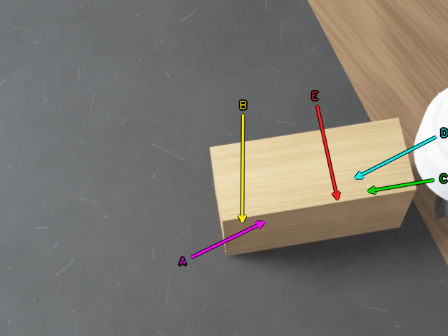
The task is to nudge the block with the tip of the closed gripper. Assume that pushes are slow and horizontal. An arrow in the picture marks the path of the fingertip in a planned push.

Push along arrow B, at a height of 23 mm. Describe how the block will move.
It slides, and turns counterclockwise by about 35° (seen from above).
